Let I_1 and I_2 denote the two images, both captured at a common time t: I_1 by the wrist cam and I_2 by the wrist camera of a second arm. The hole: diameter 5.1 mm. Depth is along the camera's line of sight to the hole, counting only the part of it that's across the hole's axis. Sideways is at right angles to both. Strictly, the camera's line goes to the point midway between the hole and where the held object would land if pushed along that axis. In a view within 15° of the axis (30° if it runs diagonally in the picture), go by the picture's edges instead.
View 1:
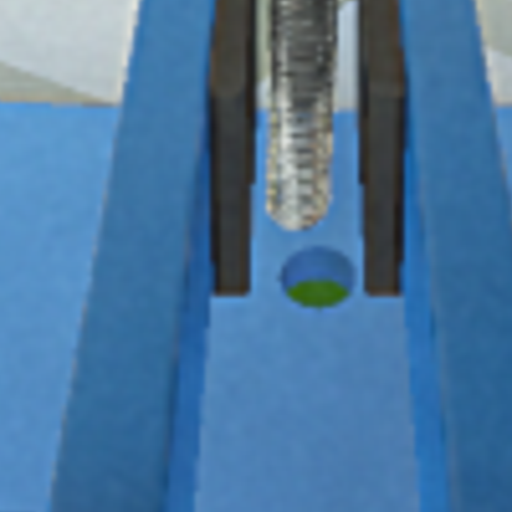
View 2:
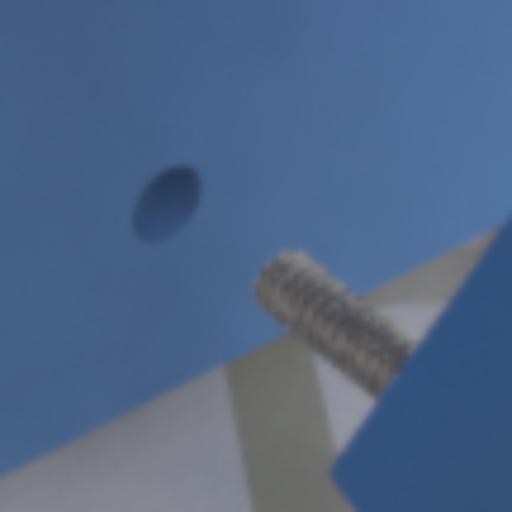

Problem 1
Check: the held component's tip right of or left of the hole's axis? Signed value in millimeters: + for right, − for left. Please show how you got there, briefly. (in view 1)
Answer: Tip at [298, 207], hole at [318, 277]
Gap along the axis ≈ 8.2 mm
Pushed straight in, it lands at [298, 268]
Its miss has a component of 20.0 px left
Scale that way ≈ 15.08 px/mm
Offset = 20.0 / 15.08 = 1.3 mm
Final answer: -1.3
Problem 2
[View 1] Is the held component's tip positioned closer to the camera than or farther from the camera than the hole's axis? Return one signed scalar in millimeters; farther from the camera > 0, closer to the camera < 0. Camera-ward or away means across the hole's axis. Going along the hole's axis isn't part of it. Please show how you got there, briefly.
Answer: View 1: tip at [298, 207], hole at [318, 277]
View 2: tip at [277, 277], hole at [167, 204]
Let g be the gap along the axis, d the offset away from view 1's camera, and s the offset to the right in view 1
s ≈ -1.3 mm
In view 1 it looks 4.7 mm out along the axis: 0.5 g + 0.87 d + 0.01 s = 4.7
In view 2 it looks 7.3 mm out along the axis: 0.79 g + 0.47 d - 0.4 s = 7.3
Solving: g = 8.1 mm, d = 0.7 mm
Final answer: 0.7
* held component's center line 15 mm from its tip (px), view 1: [302, 75]
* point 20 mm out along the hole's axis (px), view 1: [319, 115]
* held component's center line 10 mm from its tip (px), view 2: [394, 370]
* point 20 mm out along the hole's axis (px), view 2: [402, 385]
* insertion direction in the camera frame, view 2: [-0.72, -0.47, 0.50]
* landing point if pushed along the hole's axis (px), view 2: [185, 206]
